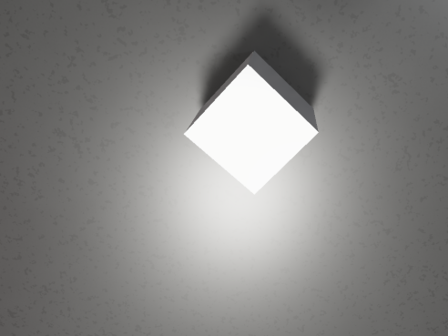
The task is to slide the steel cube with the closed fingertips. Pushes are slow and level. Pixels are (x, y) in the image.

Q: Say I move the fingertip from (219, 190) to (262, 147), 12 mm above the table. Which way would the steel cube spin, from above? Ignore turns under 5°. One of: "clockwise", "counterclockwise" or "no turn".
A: counterclockwise
